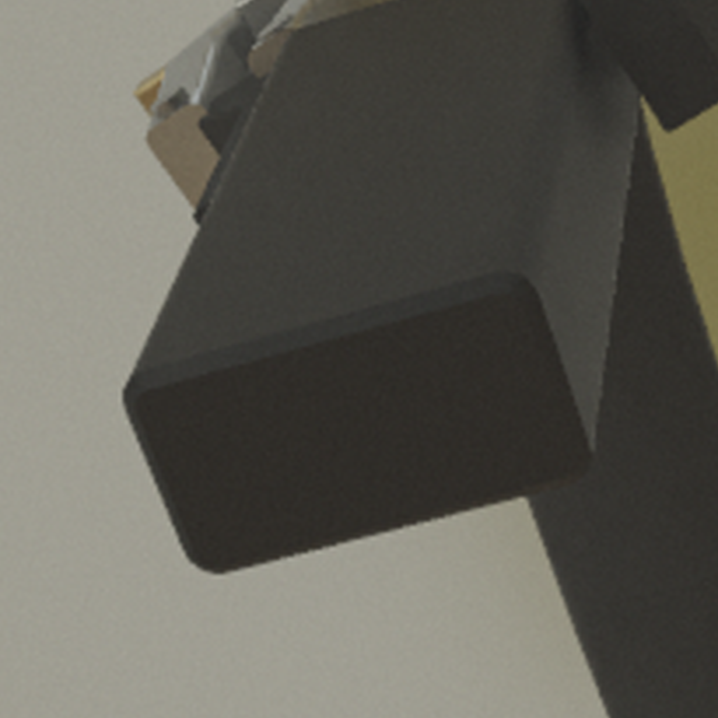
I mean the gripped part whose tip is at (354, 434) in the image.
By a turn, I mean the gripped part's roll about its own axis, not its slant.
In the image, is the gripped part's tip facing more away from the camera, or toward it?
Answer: toward
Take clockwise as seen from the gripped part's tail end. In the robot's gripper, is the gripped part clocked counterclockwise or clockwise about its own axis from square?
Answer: counterclockwise
